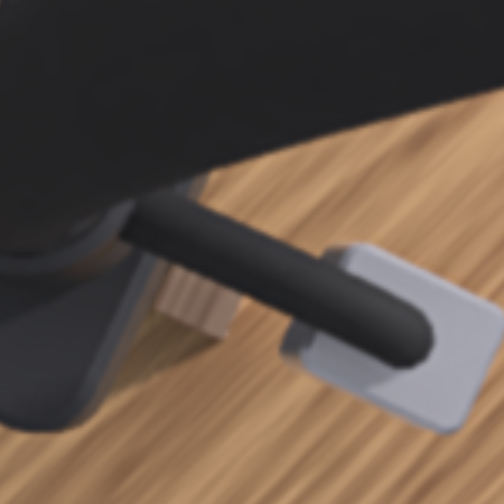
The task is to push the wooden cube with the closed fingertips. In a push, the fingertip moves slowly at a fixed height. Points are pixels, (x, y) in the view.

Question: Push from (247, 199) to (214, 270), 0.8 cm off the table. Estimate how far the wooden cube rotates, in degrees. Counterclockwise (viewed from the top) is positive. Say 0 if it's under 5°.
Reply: 0
